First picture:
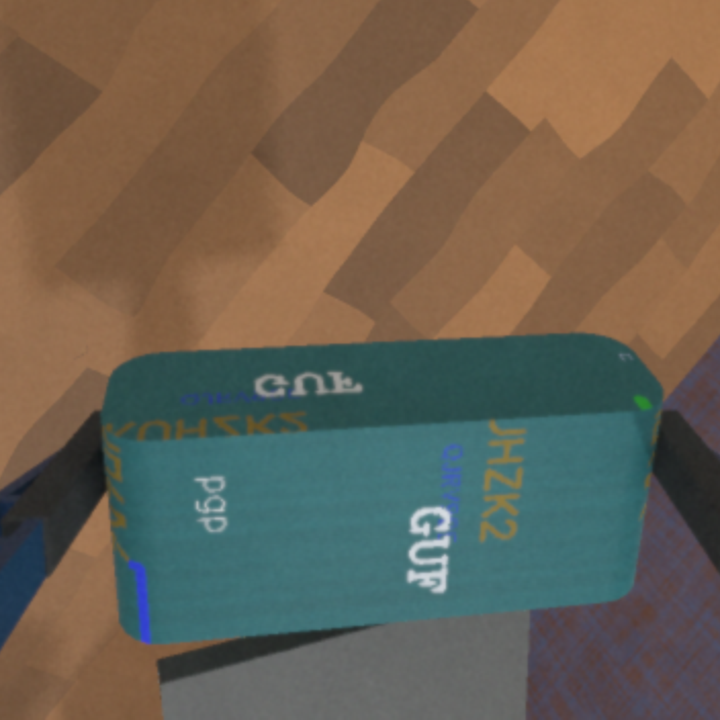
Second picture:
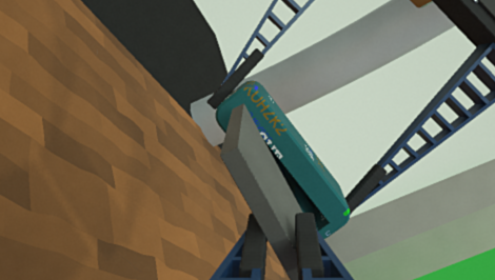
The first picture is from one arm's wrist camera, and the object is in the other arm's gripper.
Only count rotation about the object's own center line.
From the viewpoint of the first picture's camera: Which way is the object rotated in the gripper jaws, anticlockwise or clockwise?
clockwise
